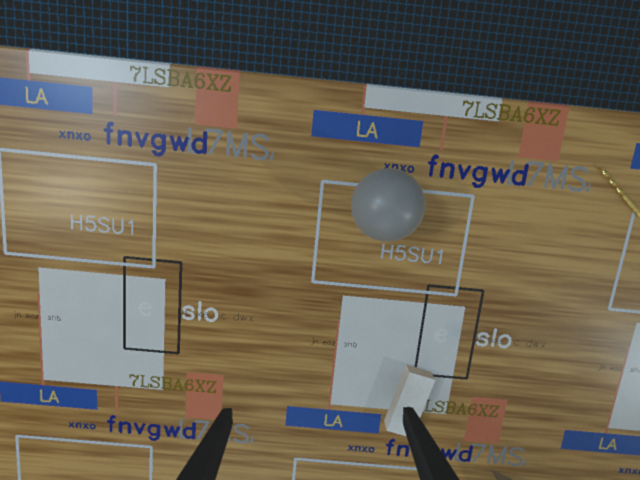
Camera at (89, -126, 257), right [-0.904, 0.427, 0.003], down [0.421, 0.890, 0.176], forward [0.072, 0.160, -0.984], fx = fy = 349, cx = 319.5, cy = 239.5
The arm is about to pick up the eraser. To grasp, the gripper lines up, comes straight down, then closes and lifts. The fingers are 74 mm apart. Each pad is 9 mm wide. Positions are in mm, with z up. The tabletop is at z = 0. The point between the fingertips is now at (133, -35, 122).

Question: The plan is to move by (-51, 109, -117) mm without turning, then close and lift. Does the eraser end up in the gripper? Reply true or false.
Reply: true
